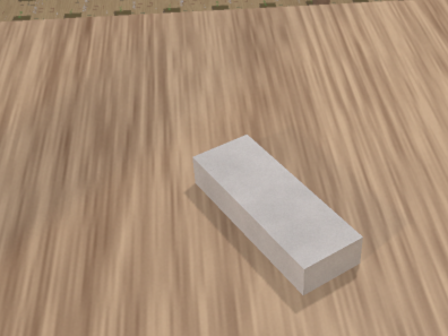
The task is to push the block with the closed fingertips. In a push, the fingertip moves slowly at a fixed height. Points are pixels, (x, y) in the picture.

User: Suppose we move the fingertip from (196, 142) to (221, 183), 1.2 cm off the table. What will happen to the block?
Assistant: It slides, and turns counterclockwise by about 10° (seen from above).
